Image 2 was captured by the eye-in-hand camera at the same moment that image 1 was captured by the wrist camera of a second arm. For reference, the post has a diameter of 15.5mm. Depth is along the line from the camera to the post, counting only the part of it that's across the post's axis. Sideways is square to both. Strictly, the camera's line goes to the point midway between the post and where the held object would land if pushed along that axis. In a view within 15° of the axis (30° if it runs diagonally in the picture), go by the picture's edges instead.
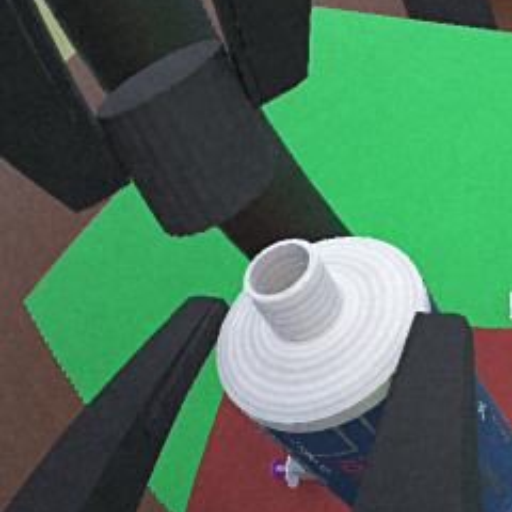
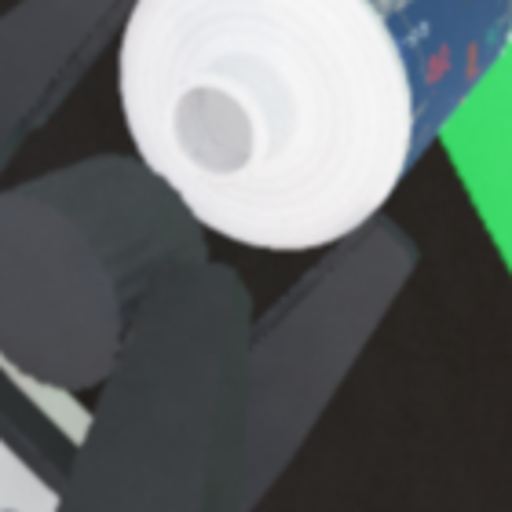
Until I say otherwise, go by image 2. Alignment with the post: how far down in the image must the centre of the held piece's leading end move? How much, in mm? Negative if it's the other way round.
-5
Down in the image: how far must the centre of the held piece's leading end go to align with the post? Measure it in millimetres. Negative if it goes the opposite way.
-5
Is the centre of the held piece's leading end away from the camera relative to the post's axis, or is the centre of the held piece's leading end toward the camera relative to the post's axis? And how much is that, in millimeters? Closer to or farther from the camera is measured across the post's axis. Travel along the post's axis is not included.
Away, 5 mm
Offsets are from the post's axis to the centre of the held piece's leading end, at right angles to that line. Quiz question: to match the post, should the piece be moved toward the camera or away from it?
Toward it
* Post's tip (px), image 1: (278, 268)
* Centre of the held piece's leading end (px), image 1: (218, 190)
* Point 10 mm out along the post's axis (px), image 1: (252, 226)
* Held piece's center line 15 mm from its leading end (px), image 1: (170, 101)
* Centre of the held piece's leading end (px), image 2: (129, 243)
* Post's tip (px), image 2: (212, 131)
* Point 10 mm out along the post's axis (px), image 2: (177, 154)
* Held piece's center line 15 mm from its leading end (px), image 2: (57, 282)
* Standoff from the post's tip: 22 mm
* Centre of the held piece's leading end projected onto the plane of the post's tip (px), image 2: (211, 180)
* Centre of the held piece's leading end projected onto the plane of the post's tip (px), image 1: (284, 294)
